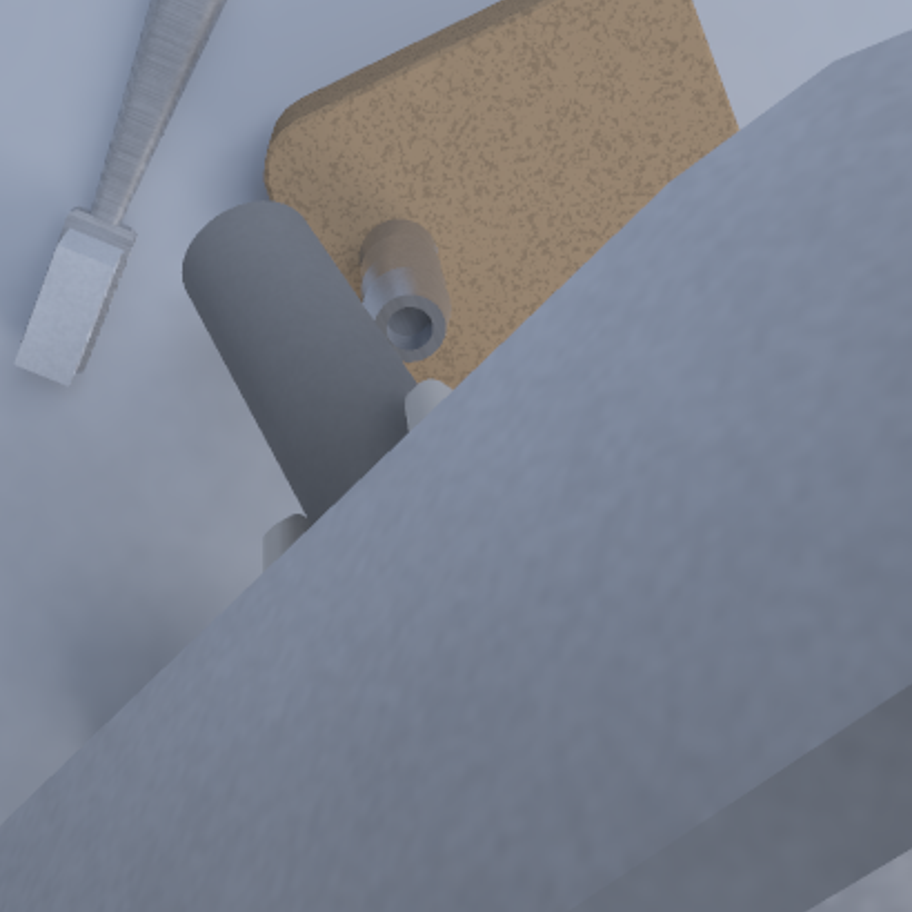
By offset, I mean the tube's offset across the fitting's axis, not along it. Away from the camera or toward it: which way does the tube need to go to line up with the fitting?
away
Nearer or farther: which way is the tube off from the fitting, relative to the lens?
Nearer
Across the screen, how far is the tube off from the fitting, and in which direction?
19.3 mm to the left
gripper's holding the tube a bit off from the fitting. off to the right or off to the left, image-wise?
to the left
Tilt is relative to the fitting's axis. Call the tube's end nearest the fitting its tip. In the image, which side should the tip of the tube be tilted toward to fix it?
Right
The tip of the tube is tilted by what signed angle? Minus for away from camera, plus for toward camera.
+23°
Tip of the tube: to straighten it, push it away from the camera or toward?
Away
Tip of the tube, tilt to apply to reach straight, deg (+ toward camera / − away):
-23°
